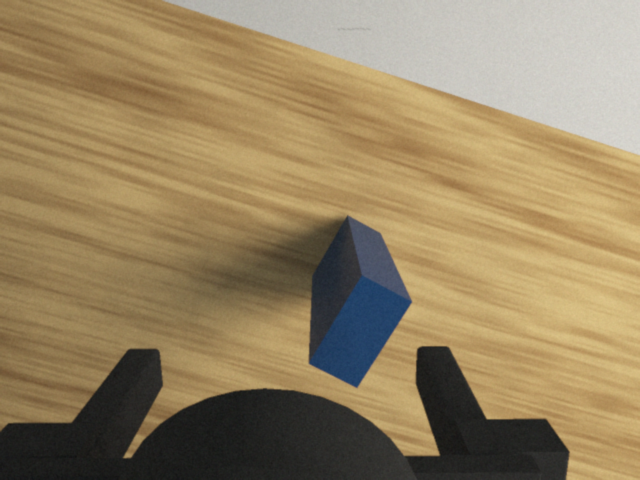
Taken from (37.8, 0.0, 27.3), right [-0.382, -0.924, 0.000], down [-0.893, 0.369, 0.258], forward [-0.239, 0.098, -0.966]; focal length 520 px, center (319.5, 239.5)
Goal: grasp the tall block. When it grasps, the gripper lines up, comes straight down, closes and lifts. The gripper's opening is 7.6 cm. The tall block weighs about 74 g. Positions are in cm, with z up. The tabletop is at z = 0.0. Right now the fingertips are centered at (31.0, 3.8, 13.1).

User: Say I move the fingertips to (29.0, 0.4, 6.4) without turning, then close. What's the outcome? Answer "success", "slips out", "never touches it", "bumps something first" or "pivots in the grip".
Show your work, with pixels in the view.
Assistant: Open fingertips: (298, 300) and (475, 299)
Their height above the table: 6.4 cm
Way in: clear.
The fingers overlap it by 3.6 cm from their tips.
Width at the pads: 3.2 cm
Once gripped, the pads press on it head-on.
Weight: about 74 g
Center of mass: (351, 285), 0.2 cm horizontally from the middle of where it's gripped
The pads can hold that.
Answer: success

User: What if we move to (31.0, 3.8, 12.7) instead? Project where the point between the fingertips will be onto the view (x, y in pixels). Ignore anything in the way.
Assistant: (289, 357)

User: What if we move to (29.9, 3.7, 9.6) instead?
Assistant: (306, 342)

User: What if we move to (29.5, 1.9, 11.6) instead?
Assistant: (359, 361)

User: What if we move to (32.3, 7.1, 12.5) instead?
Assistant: (177, 358)

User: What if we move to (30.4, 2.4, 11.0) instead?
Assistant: (334, 335)

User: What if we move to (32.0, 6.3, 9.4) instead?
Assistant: (221, 317)

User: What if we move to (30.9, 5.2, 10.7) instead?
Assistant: (256, 346)
